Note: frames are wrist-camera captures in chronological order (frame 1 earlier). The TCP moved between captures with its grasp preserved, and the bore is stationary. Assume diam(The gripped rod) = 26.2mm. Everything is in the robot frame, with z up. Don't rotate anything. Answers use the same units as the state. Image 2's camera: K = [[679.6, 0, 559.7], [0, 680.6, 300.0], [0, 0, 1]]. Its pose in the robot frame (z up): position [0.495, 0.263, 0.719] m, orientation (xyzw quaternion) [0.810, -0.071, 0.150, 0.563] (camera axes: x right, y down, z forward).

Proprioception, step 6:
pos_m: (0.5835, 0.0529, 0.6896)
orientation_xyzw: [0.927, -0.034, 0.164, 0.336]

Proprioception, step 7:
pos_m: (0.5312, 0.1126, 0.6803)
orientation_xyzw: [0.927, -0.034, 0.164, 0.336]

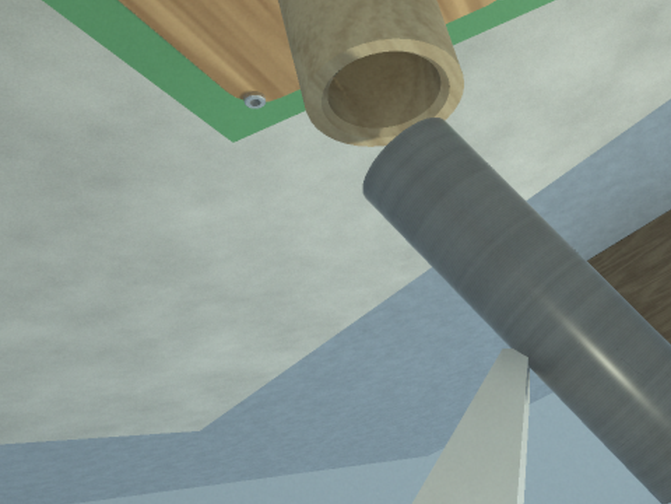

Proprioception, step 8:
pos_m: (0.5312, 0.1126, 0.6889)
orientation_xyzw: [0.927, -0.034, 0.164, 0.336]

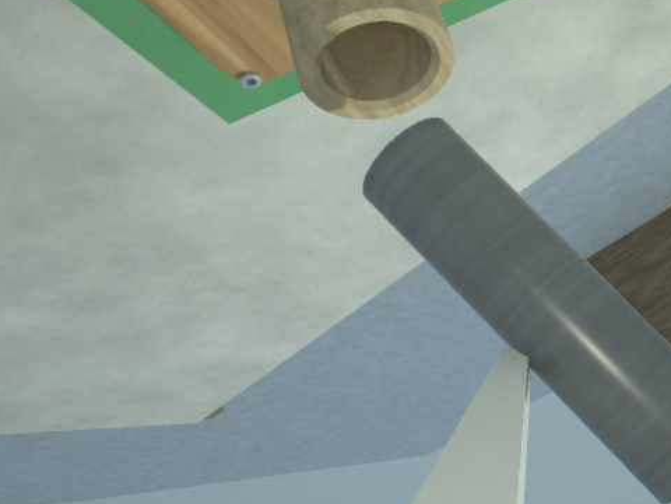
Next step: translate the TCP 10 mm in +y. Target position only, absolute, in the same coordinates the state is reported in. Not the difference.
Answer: (0.5312, 0.1226, 0.6889)

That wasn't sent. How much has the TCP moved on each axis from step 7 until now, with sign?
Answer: (0.0000, 0.0000, 0.0086)
